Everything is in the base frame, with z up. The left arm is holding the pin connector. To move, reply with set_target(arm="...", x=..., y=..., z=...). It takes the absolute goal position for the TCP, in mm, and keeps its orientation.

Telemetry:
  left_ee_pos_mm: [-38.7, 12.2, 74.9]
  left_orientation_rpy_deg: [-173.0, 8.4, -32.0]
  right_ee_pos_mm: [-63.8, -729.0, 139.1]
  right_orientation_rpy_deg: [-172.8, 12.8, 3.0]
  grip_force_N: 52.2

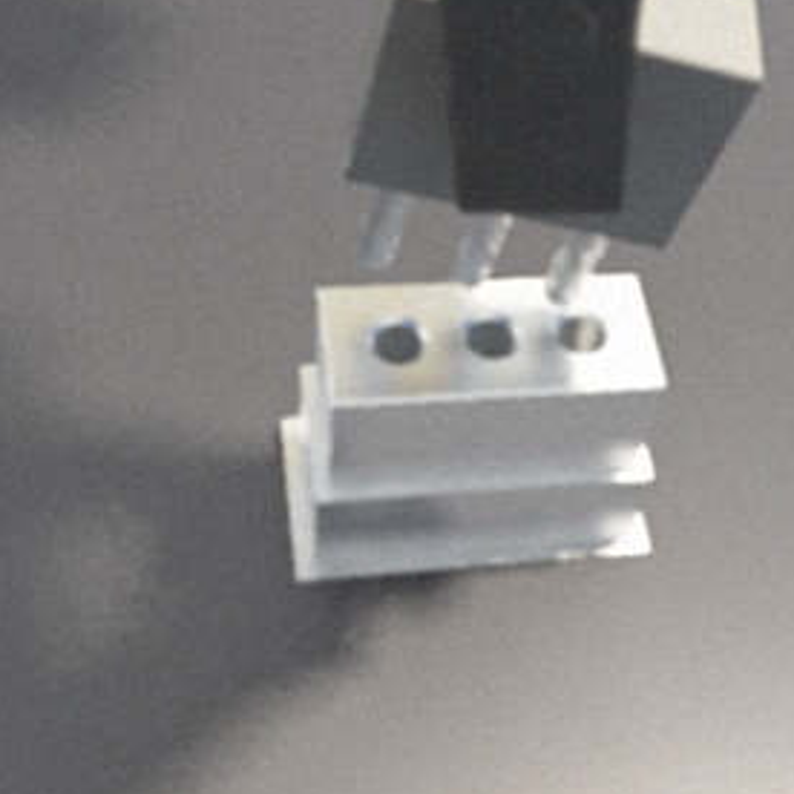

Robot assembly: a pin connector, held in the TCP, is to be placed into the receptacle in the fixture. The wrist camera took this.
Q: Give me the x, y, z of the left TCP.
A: [-38.7, 12.2, 74.9]
